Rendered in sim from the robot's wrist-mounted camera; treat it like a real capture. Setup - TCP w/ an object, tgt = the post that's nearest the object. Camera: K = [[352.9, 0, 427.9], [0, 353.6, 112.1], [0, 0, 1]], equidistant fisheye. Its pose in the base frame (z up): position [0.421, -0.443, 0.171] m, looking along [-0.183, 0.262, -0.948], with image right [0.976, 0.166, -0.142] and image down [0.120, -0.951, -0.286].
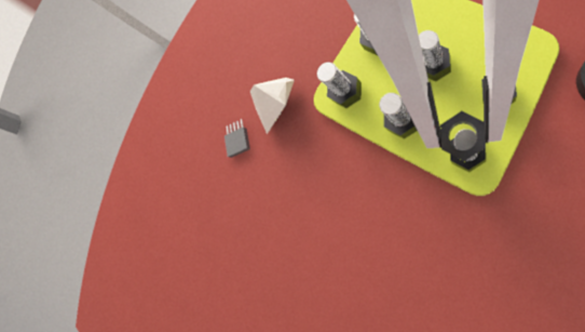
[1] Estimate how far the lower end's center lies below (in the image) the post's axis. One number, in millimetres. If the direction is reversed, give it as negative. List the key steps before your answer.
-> Lower end at (463, 137), post at (466, 140)
Gap along the axis ≈ 3.3 mm
Pushed straight on, it lands at (463, 139)
Its miss has a component of 1.8 px up in the image
Scale that way ≈ 2.07 px/mm
Offset = 1.8 / 2.07 = 0.9 mm
Answer: -0.9
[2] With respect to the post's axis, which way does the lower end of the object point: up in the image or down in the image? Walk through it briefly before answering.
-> Lower end at (463, 137)
10 mm back along its center line: (463, 135)
If it were straight, that would be at (462, 132)
The difference has a component of 3.3 px down in the image
At about 2.24 px/mm, that's 3.3 / 2.24 = 1.5 mm
Its upper end leans asin(1.5 / 10) = 9° that way, so its lower end points up in the image
Answer: up
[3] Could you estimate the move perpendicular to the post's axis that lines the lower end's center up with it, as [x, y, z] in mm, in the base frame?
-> [1.3, -0.6, 0.0]
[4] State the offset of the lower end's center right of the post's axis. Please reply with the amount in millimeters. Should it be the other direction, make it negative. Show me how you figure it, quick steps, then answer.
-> Lower end at (463, 137), post at (466, 140)
Gap along the axis ≈ 3.3 mm
Pushed straight on, it lands at (463, 139)
Its miss has a component of 2.5 px left
Scale that way ≈ 2.11 px/mm
Offset = 2.5 / 2.11 = 1.2 mm
Answer: -1.2
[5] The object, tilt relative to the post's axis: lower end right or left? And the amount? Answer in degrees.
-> left, 2°
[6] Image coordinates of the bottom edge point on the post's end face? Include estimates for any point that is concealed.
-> (466, 152)
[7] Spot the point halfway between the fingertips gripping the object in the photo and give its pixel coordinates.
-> (463, 139)
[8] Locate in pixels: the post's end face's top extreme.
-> (465, 128)
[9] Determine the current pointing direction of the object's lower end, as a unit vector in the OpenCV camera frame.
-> [0.11, 0.14, 0.98]
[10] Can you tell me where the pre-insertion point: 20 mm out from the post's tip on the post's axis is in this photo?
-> (464, 130)
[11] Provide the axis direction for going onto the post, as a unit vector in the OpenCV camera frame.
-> [0.14, 0.29, 0.95]
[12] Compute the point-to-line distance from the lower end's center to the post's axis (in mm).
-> 1.5 mm
